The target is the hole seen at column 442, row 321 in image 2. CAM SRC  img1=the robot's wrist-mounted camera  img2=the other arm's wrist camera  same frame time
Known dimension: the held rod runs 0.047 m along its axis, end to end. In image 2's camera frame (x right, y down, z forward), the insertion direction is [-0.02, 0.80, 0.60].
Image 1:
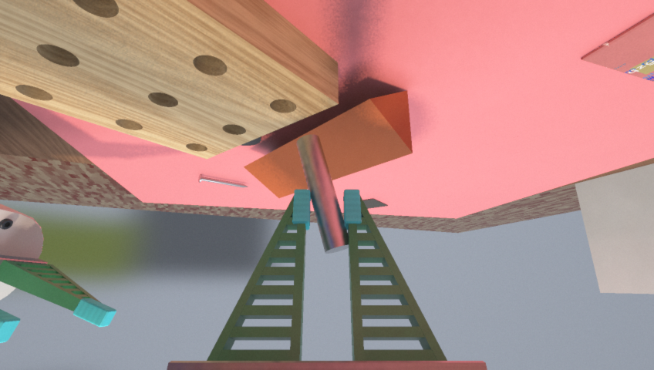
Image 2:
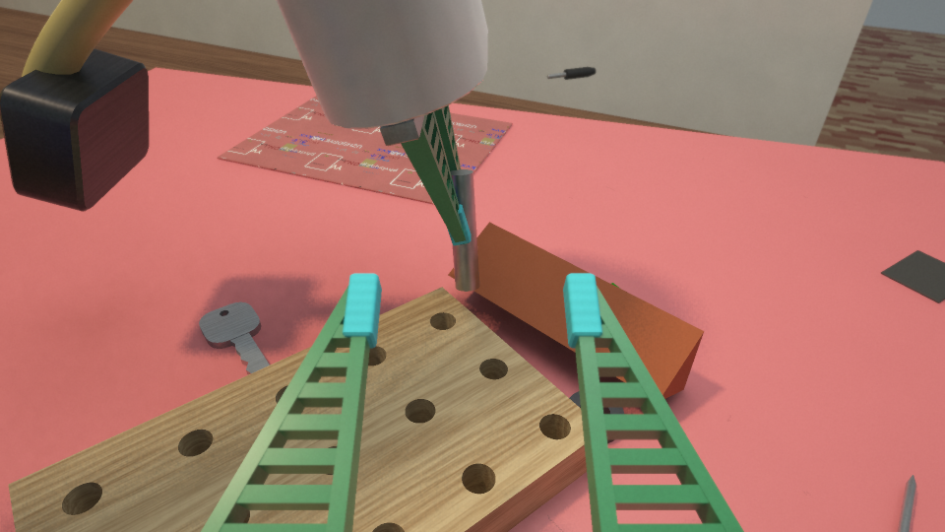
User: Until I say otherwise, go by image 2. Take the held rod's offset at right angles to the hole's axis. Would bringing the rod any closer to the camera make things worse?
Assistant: No
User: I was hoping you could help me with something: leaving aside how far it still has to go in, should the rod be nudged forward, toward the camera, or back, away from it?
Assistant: forward
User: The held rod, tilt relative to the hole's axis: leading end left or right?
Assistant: right
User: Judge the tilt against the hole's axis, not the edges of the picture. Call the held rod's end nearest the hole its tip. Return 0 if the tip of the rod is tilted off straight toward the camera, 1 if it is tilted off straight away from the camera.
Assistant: 0
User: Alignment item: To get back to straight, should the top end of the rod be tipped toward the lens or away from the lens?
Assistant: The top end should be tipped 15° toward the lens.
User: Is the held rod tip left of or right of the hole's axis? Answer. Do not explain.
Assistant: right
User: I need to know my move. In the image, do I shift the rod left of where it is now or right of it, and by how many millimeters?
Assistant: Left of it, 10 mm
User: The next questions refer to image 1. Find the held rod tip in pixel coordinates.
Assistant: (307,141)
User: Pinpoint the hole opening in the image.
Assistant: (283,106)
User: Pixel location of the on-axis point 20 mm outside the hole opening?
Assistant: (281,152)
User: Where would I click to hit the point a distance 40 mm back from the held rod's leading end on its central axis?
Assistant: (333,231)
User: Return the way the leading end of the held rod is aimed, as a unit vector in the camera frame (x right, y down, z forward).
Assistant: [-0.26, -0.90, 0.36]
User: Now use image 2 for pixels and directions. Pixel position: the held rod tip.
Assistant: (467,286)
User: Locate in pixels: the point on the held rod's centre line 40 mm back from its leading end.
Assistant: (461,190)
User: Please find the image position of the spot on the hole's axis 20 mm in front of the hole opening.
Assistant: (442,282)
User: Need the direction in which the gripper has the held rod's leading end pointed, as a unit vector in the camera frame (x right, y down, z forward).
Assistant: [0.06, 0.93, 0.37]
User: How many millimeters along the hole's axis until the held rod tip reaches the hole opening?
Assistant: 11 mm
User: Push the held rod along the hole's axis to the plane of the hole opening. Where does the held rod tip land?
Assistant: (467,306)
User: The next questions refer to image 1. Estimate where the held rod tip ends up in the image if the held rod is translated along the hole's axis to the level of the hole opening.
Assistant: (308,118)
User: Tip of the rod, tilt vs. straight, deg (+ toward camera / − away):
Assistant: -6°
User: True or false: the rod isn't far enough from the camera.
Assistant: False
